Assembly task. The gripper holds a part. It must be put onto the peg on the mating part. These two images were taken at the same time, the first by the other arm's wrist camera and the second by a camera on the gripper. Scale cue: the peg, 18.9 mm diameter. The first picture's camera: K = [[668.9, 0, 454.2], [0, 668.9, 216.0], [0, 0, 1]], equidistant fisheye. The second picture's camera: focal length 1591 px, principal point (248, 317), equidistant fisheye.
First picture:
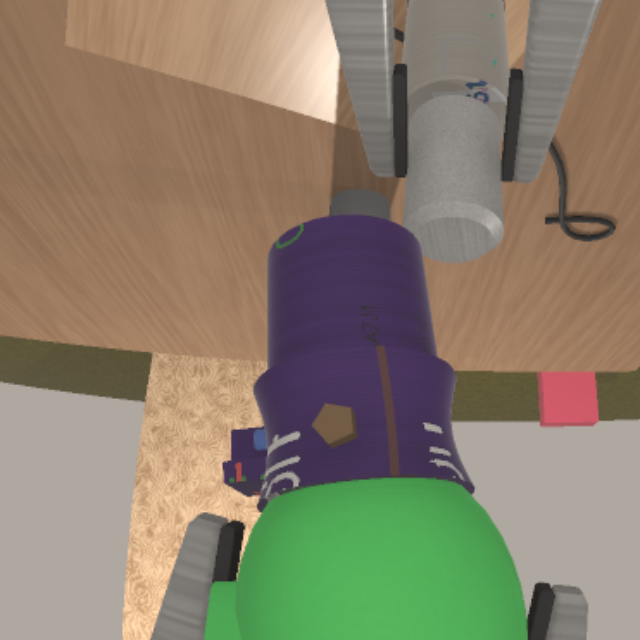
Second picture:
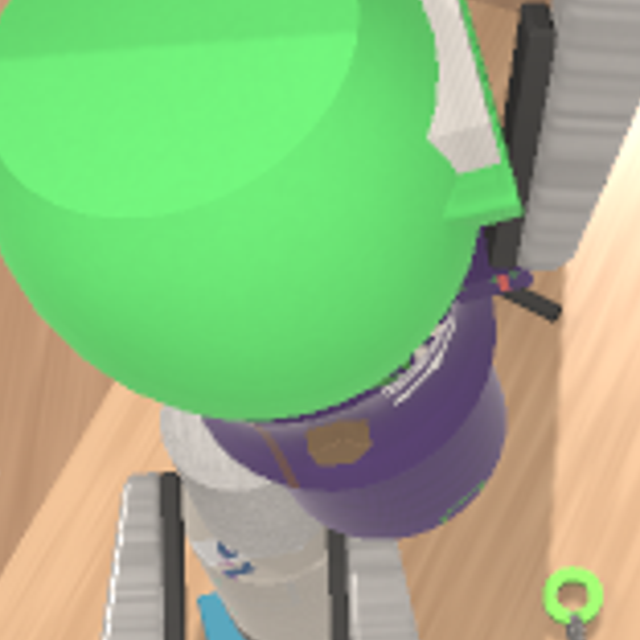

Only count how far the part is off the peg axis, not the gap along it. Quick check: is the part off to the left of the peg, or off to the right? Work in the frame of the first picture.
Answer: It's off to the left.
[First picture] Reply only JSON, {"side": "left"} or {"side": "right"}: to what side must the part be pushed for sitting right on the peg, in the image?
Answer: {"side": "right"}
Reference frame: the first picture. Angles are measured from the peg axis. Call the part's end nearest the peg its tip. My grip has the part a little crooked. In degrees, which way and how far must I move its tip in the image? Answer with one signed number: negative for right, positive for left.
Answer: -9°
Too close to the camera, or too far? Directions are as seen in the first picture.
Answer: Too close.
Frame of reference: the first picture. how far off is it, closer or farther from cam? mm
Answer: closer, 6 mm
